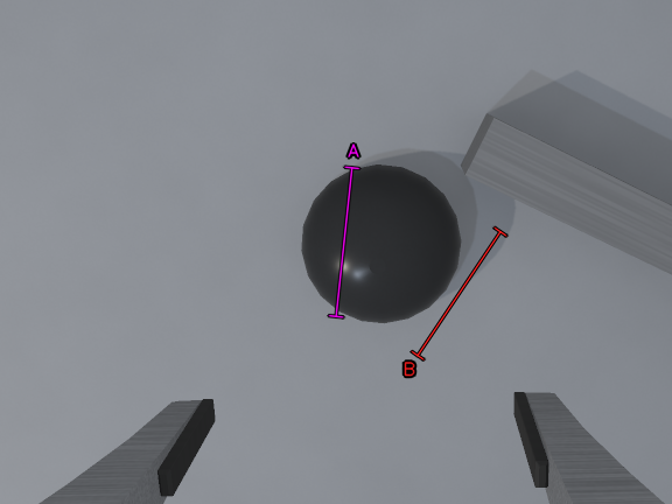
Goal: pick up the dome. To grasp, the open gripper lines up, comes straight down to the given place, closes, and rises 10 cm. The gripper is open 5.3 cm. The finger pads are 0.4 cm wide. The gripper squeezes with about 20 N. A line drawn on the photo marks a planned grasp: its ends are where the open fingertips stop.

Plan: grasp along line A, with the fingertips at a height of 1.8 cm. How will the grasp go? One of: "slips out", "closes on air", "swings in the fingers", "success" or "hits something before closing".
slips out
